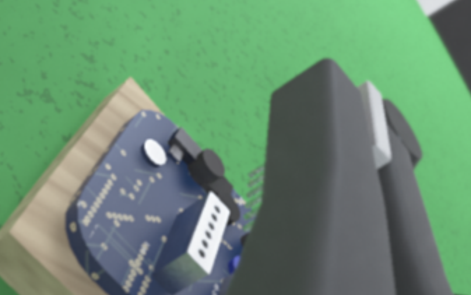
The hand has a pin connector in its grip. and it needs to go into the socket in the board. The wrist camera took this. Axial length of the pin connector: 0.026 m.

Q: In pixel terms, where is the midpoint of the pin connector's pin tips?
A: (247, 201)
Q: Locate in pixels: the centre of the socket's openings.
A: (210, 230)
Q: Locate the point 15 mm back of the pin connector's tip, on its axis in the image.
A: (321, 153)
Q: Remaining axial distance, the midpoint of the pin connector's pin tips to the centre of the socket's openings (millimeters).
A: 8.5 mm
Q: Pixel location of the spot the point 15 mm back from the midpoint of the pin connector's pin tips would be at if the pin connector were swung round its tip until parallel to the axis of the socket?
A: (323, 153)
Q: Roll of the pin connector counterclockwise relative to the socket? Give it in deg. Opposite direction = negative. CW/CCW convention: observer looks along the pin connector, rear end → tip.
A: +11
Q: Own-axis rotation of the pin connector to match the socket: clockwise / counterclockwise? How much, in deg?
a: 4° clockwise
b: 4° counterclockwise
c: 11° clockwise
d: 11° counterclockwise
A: c
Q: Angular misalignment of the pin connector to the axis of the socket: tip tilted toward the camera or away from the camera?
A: Away
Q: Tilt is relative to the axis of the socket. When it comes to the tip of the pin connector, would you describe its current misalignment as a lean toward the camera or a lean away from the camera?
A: Away
